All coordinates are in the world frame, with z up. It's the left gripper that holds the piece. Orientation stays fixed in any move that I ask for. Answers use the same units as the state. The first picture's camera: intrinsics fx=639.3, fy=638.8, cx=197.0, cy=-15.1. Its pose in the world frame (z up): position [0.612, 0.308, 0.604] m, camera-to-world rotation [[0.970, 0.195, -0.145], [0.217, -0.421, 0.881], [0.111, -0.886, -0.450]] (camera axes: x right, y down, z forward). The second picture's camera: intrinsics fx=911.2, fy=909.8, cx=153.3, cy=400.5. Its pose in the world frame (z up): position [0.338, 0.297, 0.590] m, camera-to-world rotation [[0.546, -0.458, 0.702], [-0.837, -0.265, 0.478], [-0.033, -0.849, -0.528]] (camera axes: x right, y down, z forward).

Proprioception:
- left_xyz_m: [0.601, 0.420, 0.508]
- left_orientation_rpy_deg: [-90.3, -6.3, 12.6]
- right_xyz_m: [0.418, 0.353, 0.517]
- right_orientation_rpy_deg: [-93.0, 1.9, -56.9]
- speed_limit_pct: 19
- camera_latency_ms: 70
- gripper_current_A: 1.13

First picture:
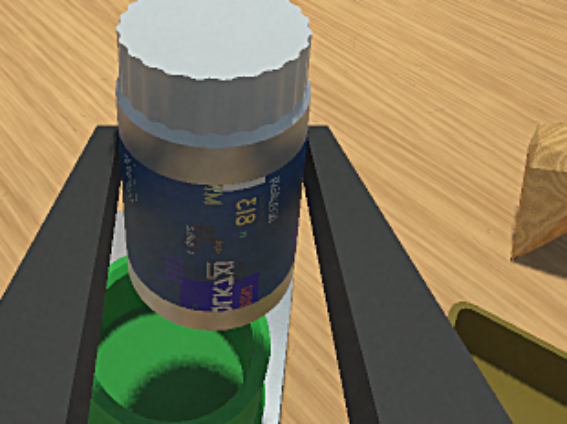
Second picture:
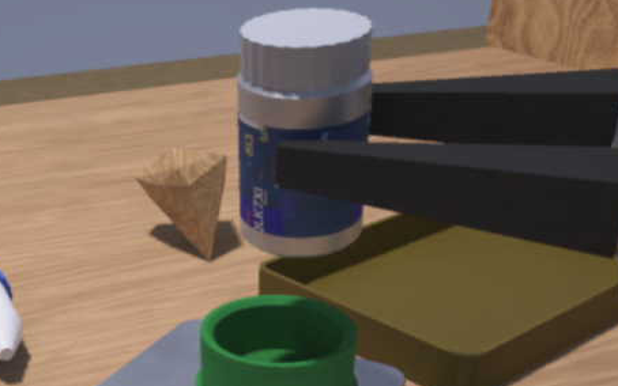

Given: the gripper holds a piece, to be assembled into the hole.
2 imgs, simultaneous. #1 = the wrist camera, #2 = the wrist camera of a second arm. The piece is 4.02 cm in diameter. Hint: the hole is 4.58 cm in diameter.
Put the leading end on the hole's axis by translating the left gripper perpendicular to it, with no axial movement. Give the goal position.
[0.594, 0.423, 0.508]
